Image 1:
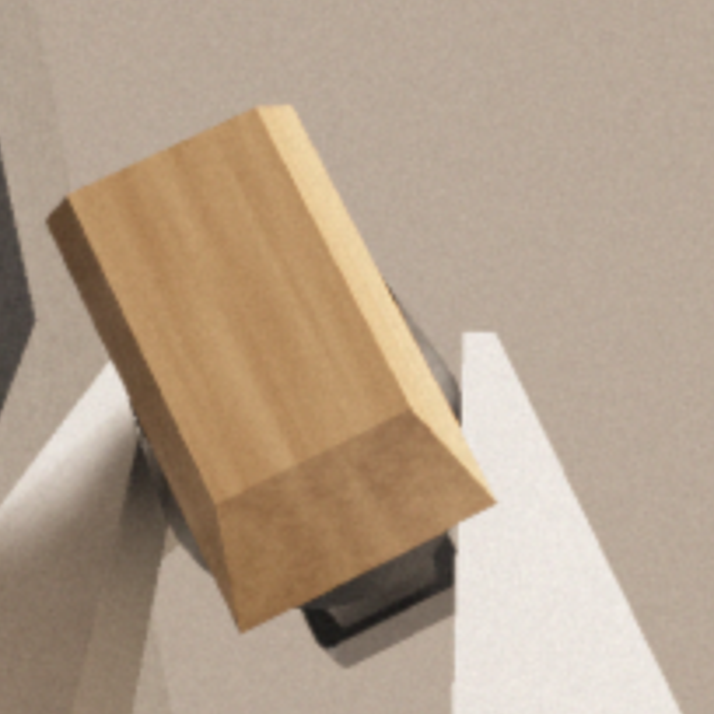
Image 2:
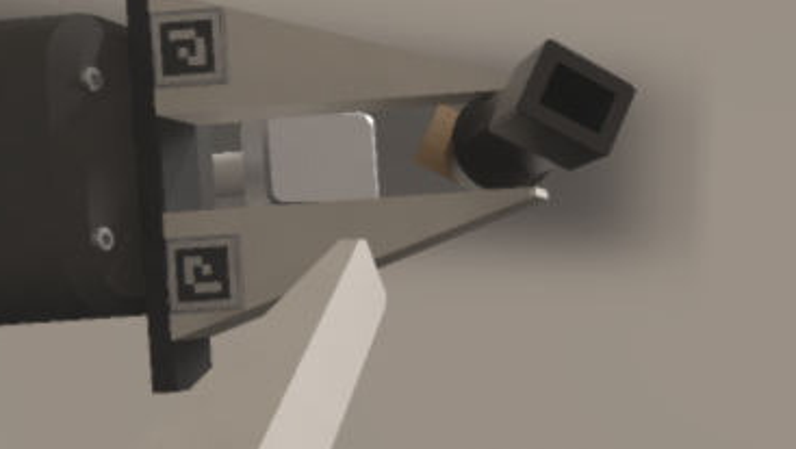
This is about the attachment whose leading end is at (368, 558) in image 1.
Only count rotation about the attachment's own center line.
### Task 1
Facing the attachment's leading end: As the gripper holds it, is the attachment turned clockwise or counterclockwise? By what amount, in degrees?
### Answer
27 deg clockwise
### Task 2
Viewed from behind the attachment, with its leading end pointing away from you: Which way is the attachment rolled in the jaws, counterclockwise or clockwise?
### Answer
Counterclockwise
